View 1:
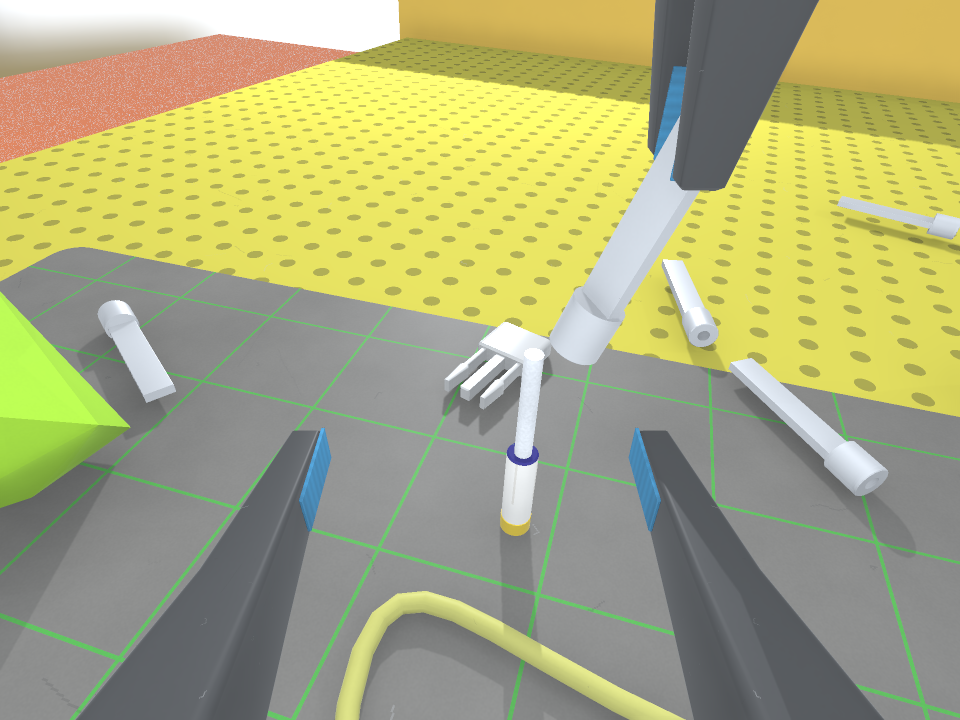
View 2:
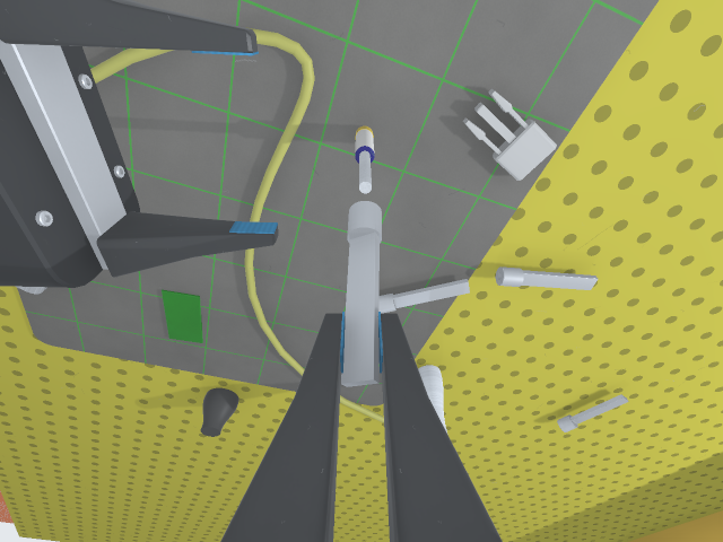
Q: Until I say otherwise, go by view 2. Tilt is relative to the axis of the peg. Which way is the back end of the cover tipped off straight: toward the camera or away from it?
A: The back end is tipped away from the camera.
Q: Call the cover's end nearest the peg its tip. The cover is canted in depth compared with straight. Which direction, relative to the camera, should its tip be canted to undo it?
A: Away from the camera
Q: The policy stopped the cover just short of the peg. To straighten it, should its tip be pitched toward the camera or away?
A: Its tip should be pitched away from the camera.
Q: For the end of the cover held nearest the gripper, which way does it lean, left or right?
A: left
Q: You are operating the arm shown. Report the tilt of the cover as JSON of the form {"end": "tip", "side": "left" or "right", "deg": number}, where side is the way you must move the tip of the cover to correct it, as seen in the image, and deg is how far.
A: {"end": "tip", "side": "left", "deg": 2.2}
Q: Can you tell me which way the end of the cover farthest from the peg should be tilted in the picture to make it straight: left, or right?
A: Right
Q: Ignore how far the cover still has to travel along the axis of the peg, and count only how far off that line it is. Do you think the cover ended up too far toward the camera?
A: No
